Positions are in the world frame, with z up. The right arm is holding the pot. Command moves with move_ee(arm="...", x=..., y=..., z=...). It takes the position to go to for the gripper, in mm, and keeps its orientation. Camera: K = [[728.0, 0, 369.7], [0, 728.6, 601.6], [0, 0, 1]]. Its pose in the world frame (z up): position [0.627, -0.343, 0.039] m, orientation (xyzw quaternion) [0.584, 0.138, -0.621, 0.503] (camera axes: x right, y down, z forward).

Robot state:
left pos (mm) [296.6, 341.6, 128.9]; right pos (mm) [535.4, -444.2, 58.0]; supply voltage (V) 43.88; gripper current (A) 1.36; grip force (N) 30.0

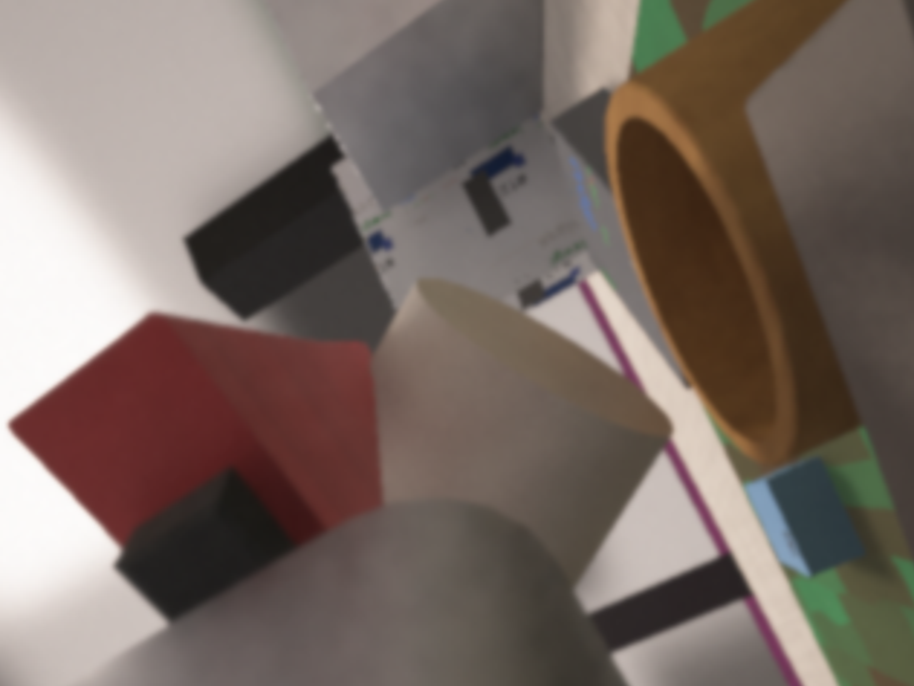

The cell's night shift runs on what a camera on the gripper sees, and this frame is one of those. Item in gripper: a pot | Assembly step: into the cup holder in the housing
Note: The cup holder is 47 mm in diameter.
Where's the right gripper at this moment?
[535.4, -444.2, 58.0]

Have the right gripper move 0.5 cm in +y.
move_ee(arm="right", x=535.4, y=-439.2, z=58.0)
